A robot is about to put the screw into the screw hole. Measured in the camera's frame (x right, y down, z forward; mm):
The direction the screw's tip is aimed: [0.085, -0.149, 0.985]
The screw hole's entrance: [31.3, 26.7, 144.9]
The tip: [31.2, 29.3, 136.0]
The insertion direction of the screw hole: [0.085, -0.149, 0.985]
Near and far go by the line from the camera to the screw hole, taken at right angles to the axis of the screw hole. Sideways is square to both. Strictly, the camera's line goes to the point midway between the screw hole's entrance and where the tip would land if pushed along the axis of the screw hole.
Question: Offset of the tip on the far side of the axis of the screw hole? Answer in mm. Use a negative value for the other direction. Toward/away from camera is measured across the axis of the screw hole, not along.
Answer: 1.3

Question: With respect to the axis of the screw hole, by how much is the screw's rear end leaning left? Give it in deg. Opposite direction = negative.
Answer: 0

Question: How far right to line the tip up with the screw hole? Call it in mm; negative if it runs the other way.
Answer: -0.2
